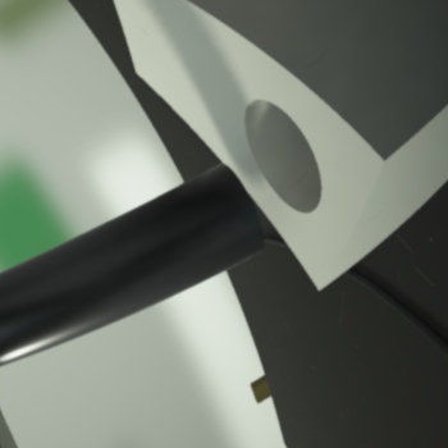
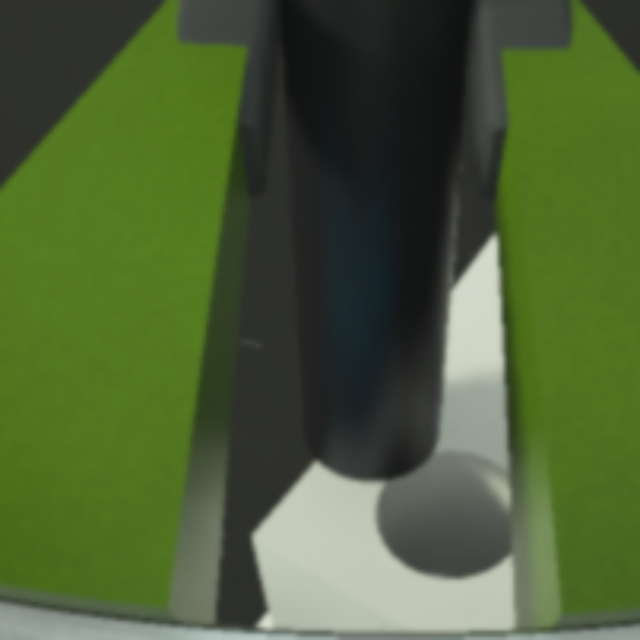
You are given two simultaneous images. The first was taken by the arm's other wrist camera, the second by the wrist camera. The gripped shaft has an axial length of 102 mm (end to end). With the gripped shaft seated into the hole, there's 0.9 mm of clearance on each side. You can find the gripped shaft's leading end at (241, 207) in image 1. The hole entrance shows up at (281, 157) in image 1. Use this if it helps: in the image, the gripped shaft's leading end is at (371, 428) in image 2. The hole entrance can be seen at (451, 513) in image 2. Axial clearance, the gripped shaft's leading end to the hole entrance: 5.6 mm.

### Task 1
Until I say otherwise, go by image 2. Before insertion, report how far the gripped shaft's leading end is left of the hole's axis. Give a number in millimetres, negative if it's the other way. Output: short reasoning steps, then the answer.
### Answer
Tip at (371, 428), hole at (451, 513)
Gap along the axis ≈ 5.6 mm
Pushed straight in, it lands at (371, 446)
Its miss has a component of 84.9 px left
Scale that way ≈ 7.29 px/mm
Offset = 84.9 / 7.29 = 11.6 mm
Answer: 11.6
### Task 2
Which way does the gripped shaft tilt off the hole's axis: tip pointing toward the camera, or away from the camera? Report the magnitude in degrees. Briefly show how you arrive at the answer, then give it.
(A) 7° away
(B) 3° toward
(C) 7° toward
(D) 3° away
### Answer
If it were straight, the gripped shaft would be seen about 29° from end-on
It's seen about 36° from end-on
Its tail end leans 36 - 29 = 7° away from the camera, so its tip points toward the camera
Answer: C
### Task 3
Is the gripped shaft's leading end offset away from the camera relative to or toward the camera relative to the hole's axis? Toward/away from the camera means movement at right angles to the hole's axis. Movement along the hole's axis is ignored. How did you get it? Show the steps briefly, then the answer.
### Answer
Image 2: tip at (371, 428), hole at (451, 513)
Image 1: tip at (241, 207), hole at (281, 157)
Let g be the gap along the axis, d the offset away from image 2's camera, and s the offset to the right in image 2
s ≈ -11.6 mm
In image 2 it looks 10.5 mm out along the axis: 0.41 g + 0.91 d + 0.08 s = 10.5
In image 1 it looks 12.0 mm out along the axis: 0.88 g + 0.4 d - 0.26 s = 12.0
Solving: g = 5.7 mm, d = 10.0 mm
Answer: Away
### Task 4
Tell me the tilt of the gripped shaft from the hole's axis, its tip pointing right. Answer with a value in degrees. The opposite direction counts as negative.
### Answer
1
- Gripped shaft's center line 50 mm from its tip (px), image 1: (18, 312)
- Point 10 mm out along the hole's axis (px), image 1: (236, 185)
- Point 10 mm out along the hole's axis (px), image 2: (456, 483)
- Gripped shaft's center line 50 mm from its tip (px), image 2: (374, 159)
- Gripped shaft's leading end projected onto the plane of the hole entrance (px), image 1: (262, 194)
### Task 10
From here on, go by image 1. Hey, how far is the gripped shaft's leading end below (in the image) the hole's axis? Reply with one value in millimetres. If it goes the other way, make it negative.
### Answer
3.7
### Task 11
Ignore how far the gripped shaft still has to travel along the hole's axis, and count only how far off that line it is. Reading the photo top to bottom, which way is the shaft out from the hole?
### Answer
Toward the bottom
